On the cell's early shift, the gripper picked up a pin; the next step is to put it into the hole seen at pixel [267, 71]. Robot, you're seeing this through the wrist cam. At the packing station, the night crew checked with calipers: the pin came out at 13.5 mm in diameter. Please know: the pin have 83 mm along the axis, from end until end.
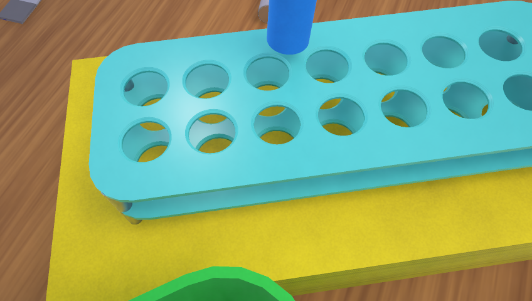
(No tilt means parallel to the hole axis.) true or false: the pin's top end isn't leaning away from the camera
false

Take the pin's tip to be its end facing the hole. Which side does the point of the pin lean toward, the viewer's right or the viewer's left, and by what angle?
The viewer's left, 3°

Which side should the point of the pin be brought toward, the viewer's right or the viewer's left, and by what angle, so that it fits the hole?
The viewer's right, 3°

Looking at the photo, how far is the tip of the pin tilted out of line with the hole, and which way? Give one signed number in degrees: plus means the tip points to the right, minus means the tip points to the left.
-3°

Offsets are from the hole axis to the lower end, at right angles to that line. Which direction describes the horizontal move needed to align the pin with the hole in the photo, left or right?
Left

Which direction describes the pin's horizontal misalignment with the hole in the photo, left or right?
Right

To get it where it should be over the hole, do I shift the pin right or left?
left

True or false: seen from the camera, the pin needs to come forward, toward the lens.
True

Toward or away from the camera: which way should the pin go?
Toward the camera

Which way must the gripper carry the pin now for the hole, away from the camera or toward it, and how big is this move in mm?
Toward the camera, 7.8 mm.
